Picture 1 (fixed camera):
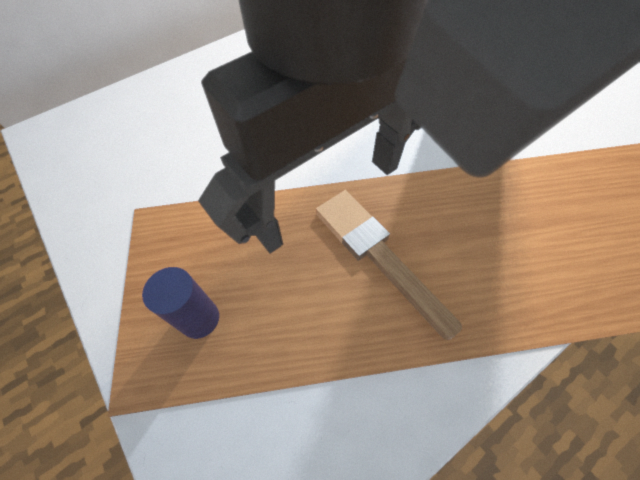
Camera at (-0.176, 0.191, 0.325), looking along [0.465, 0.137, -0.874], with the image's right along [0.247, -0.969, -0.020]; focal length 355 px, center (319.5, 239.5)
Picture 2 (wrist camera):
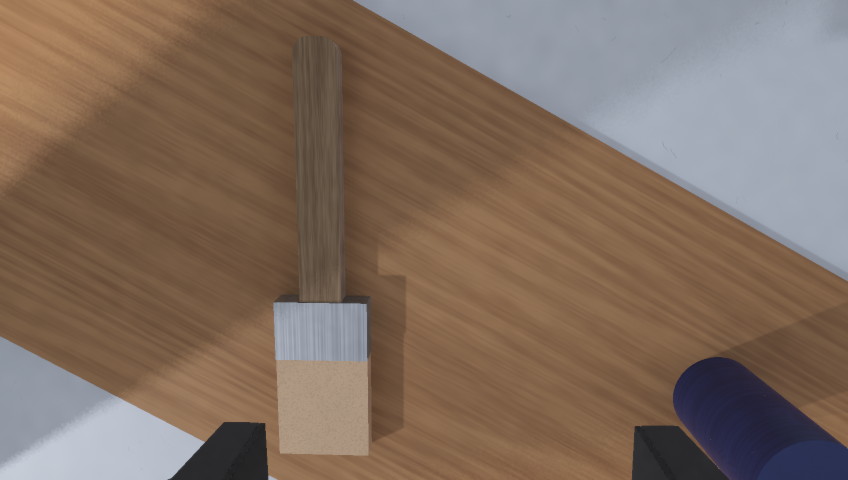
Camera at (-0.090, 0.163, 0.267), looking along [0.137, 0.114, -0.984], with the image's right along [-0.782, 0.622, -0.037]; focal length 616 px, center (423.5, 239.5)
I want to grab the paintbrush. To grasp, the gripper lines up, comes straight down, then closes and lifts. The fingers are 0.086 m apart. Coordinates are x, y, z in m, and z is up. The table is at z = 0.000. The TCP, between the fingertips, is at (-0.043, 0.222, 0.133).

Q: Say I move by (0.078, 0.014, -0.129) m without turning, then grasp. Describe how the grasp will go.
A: It's held firmly, and lifts cleanly.

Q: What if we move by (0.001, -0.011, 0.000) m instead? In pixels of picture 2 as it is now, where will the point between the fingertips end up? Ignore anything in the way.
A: (416, 424)

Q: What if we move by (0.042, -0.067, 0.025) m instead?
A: (60, 388)

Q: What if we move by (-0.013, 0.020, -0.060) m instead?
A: (515, 382)

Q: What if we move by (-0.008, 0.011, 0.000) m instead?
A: (503, 469)

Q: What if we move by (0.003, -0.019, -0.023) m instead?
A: (393, 366)
